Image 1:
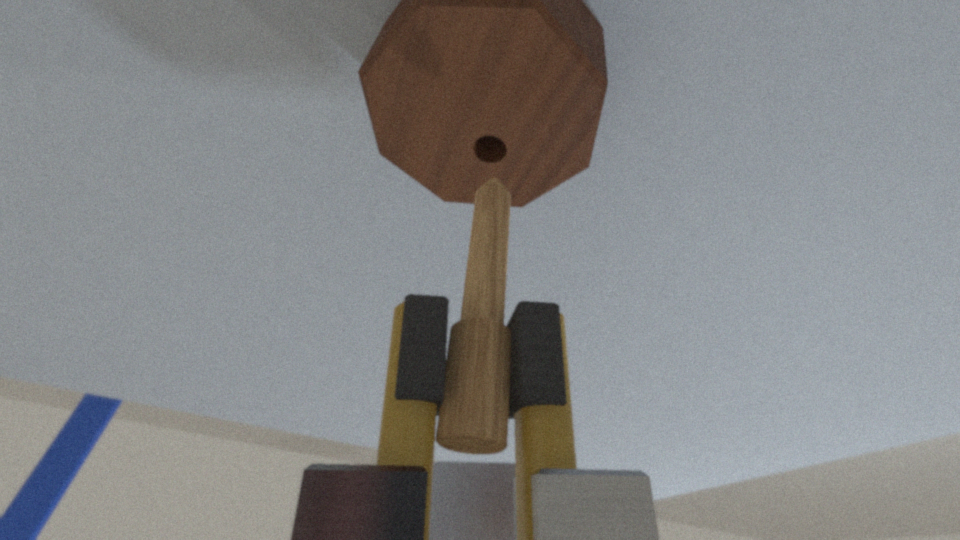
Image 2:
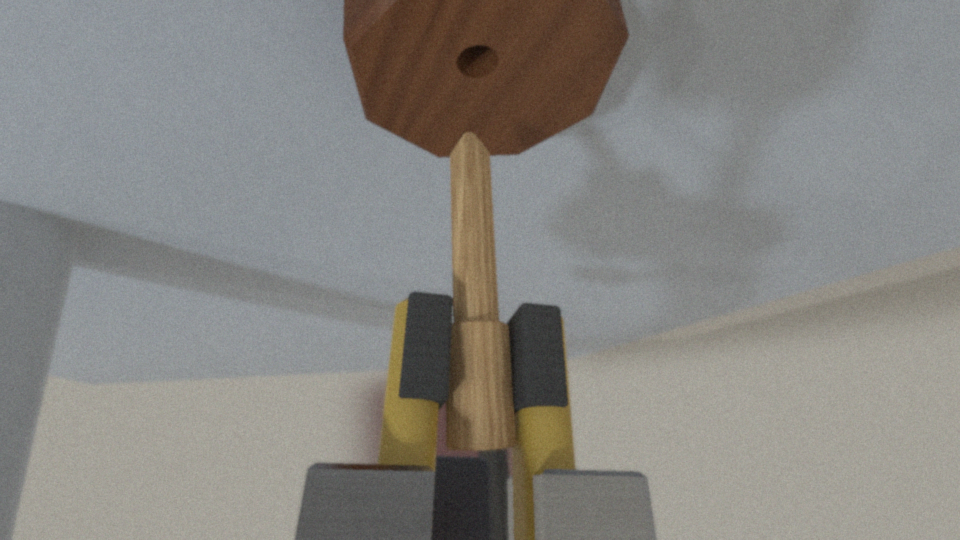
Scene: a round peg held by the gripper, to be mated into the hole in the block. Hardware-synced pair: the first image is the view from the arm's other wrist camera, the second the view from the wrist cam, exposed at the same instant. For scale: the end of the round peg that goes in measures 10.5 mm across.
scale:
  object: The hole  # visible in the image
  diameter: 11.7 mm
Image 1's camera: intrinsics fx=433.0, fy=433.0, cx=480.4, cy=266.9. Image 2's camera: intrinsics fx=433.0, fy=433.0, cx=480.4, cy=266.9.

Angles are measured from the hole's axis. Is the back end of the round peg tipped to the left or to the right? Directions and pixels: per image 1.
right
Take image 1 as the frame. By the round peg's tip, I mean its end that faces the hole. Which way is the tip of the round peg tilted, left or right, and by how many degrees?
Left, 3 degrees
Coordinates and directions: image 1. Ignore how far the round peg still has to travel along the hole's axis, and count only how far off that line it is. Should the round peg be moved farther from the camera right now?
Yes
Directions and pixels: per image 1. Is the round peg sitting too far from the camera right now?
No
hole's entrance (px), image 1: (489,149)
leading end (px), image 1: (494,182)
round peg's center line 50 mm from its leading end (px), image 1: (481,326)
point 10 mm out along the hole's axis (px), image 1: (486,169)
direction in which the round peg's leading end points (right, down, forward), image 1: [0.08, -0.80, 0.59]
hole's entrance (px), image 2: (477,62)
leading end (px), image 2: (469,136)
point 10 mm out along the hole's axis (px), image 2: (480,91)
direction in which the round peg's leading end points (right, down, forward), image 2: [-0.04, -0.94, 0.33]
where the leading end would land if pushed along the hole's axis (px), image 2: (463,74)
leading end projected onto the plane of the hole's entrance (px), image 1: (501,139)
